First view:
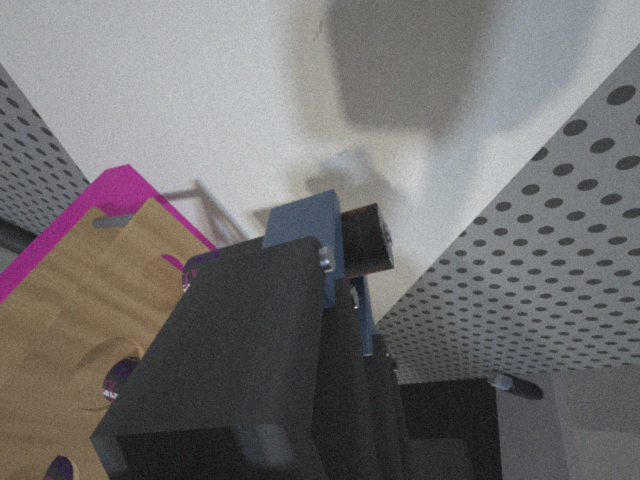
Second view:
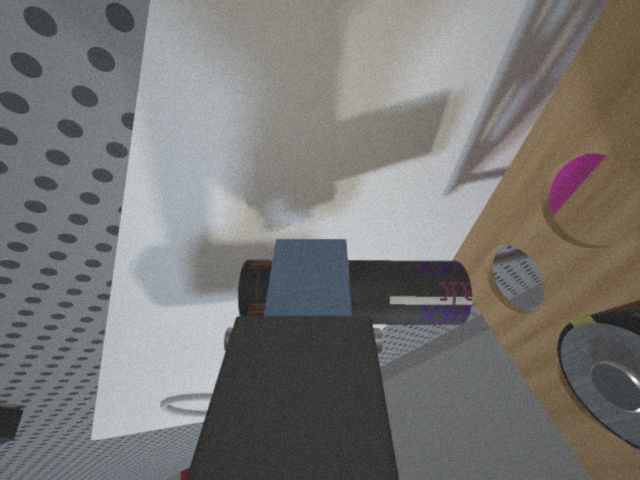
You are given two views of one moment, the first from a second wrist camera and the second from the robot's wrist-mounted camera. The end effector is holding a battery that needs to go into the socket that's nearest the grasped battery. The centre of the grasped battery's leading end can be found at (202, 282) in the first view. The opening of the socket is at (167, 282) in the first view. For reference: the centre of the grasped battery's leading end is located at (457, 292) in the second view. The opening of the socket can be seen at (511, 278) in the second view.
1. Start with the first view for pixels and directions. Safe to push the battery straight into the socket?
No. Tilt the battery's back end 14.0° down in the image and 6.9° towards the camera, pivoting on its tip. Then guide it straight in.
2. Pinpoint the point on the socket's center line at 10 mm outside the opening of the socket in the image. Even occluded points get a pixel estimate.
(184, 283)
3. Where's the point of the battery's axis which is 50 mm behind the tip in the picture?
(325, 250)
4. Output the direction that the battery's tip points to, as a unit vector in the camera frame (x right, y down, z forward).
[-0.92, 0.25, 0.29]
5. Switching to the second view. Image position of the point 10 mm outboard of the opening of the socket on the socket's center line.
(486, 285)
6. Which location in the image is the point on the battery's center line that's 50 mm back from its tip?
(306, 291)
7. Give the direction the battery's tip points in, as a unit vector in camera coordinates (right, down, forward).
[1.00, 0.00, -0.01]
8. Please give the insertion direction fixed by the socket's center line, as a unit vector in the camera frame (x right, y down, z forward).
[0.97, -0.20, 0.17]
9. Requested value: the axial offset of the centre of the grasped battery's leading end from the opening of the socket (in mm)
20.4 mm
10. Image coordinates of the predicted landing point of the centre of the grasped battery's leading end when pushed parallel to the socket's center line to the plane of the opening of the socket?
(509, 278)
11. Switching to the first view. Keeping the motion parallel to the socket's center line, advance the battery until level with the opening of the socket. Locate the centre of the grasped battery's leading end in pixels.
(167, 280)
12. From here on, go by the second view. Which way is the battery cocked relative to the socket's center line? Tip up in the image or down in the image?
down
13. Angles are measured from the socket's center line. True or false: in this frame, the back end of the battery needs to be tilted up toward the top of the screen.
False
